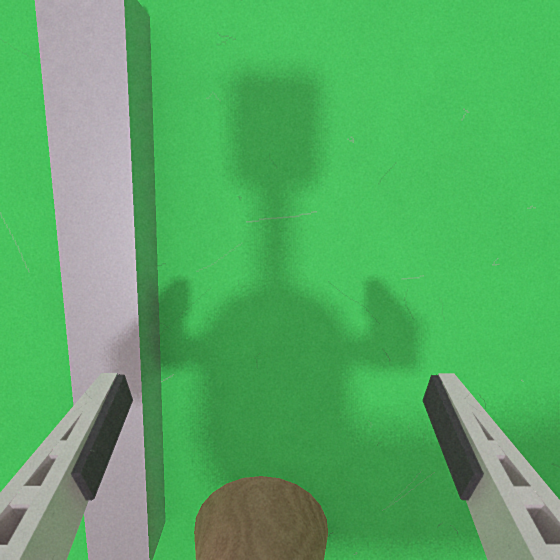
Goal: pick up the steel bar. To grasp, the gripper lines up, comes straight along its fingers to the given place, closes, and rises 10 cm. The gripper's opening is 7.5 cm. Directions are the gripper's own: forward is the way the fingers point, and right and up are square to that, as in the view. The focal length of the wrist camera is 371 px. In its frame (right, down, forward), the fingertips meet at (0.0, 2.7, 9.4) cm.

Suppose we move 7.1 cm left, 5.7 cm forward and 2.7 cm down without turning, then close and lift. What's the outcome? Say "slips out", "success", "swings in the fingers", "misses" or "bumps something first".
success

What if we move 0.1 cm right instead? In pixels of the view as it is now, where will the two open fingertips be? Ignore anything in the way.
(131, 386) and (427, 387)
